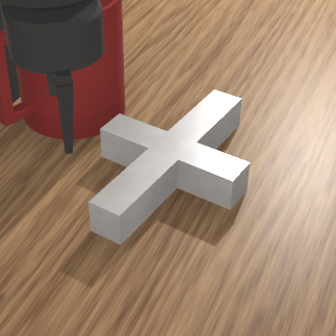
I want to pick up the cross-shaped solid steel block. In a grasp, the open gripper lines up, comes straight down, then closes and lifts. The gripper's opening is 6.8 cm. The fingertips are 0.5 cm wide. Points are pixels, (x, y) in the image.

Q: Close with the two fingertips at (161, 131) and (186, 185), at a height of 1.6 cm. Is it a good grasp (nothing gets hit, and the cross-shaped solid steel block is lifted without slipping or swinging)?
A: Yes
